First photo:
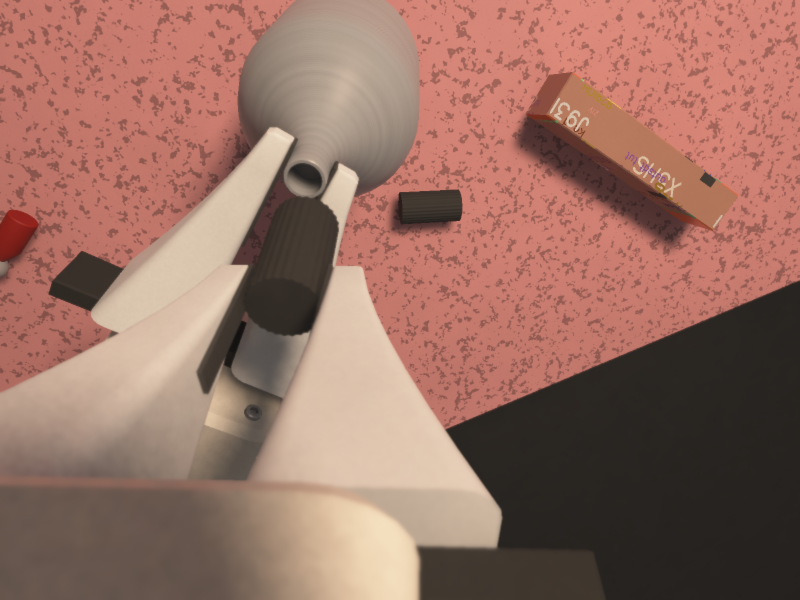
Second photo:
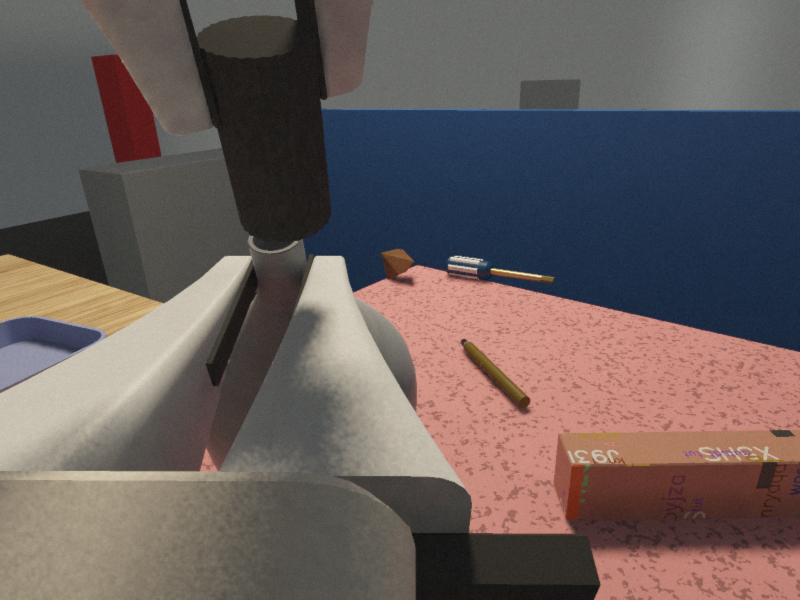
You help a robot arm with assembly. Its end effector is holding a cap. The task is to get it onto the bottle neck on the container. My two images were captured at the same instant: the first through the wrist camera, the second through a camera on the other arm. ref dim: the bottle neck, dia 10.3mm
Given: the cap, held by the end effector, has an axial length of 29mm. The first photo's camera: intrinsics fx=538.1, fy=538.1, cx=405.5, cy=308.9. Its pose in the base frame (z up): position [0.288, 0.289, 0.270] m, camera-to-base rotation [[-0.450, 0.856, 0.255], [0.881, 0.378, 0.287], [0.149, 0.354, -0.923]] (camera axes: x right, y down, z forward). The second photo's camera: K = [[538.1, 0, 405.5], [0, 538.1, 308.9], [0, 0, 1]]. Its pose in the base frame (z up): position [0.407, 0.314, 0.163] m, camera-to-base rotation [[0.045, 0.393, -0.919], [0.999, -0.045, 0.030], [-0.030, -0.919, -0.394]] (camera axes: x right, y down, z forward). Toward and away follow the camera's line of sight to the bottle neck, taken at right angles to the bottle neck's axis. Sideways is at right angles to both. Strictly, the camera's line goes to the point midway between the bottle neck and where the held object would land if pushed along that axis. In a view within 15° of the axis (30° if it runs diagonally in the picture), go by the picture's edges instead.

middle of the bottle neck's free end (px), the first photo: (304, 179)
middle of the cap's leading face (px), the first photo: (306, 224)
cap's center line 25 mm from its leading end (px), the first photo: (287, 294)
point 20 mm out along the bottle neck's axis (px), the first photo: (288, 222)
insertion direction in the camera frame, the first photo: [0.02, -0.64, 0.77]
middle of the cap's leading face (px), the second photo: (286, 214)
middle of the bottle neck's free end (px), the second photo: (274, 237)
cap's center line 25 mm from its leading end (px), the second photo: (261, 67)
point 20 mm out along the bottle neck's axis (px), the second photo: (253, 139)
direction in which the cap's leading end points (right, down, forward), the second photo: [-0.02, 0.69, 0.72]
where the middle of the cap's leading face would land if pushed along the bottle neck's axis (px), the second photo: (294, 255)
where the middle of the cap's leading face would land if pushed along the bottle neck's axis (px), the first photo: (312, 206)

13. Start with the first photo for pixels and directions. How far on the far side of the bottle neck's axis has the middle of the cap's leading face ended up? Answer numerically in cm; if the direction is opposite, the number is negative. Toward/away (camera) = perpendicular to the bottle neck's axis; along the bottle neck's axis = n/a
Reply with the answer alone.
0.62

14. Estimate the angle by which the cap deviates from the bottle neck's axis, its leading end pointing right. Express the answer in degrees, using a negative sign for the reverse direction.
-2

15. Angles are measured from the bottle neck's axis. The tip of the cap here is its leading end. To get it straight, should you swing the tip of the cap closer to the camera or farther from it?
farther

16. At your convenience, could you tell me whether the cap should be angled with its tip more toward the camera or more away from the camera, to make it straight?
Away

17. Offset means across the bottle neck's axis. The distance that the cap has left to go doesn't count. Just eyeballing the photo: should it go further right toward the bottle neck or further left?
It should go further left.
